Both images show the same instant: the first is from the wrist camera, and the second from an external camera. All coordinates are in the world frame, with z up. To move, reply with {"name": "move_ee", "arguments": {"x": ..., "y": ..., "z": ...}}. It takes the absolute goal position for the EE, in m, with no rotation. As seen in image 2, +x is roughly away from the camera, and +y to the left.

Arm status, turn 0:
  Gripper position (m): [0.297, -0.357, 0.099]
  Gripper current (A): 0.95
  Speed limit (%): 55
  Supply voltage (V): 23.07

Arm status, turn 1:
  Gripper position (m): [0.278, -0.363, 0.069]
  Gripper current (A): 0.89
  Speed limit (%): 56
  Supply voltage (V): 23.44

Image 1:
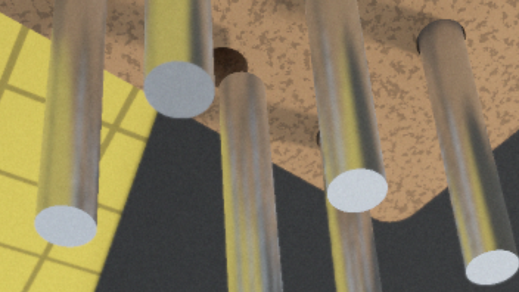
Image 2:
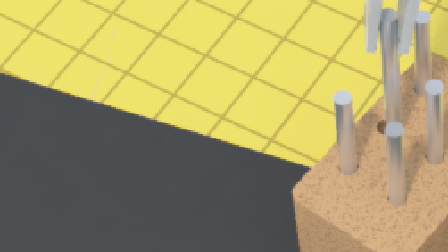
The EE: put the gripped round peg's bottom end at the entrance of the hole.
{"name": "move_ee", "arguments": {"x": 0.280, "y": -0.361, "z": 0.063}}

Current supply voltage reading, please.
23.44 V

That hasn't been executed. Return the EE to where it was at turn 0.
{"name": "move_ee", "arguments": {"x": 0.297, "y": -0.357, "z": 0.099}}
